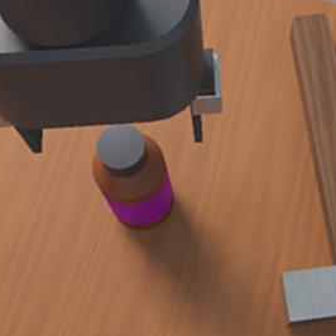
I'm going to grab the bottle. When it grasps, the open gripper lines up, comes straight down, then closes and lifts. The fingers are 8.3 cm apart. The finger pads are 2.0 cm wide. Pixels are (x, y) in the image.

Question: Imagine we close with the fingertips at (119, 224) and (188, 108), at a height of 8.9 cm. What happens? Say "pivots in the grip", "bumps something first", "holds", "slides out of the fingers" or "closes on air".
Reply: slides out of the fingers
